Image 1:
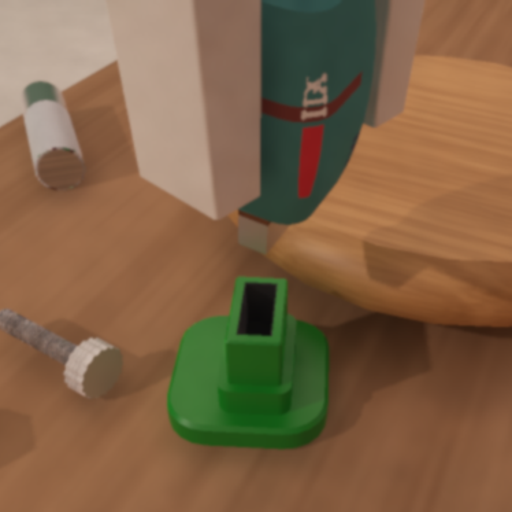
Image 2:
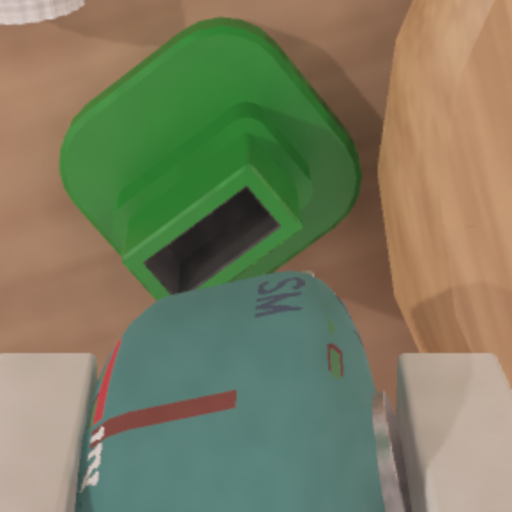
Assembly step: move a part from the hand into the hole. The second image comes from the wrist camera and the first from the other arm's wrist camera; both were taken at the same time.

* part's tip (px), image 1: (271, 227)
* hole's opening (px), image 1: (257, 307)
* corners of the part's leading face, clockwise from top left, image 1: (276, 202), (301, 211), (266, 254), (239, 244)
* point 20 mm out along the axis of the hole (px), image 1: (256, 221)
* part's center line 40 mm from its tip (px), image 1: (286, 5)
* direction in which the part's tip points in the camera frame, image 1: [-0.09, 0.66, 0.74]
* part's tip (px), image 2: (251, 304)
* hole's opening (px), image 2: (211, 244)
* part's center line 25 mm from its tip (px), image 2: (246, 462)
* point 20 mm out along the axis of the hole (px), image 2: (210, 325)
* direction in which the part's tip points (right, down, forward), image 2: [0.02, -0.37, 0.93]
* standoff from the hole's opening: 16.3 mm
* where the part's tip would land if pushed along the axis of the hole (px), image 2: (248, 240)
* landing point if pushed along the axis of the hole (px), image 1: (271, 296)
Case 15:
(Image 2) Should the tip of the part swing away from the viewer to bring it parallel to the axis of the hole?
yes
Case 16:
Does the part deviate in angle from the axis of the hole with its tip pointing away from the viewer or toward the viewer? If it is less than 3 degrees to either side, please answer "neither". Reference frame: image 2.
toward
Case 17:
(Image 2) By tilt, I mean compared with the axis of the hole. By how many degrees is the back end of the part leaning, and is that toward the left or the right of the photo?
3°, toward the left.
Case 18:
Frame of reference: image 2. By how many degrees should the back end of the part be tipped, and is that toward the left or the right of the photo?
3°, toward the right.
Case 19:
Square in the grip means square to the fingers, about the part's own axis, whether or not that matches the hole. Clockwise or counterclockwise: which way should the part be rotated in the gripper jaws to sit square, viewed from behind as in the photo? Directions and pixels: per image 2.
Clockwise
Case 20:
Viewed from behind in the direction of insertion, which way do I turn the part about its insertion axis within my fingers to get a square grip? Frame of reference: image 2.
Clockwise
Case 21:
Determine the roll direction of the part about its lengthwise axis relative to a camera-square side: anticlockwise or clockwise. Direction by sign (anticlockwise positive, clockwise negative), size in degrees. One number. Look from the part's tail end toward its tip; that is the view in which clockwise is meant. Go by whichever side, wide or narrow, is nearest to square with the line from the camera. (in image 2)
17
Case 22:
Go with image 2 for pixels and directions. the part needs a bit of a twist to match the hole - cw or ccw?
ccw
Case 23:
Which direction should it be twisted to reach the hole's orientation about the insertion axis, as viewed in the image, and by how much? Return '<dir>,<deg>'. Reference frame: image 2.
counterclockwise,23
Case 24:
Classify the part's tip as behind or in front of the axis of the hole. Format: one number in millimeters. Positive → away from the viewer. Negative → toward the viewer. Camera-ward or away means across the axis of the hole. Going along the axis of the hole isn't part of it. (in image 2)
-0.4
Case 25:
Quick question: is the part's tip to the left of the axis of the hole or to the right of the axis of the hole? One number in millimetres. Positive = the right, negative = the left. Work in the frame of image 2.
4.4
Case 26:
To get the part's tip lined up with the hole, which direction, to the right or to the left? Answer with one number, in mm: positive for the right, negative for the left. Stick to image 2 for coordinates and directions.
-4.4
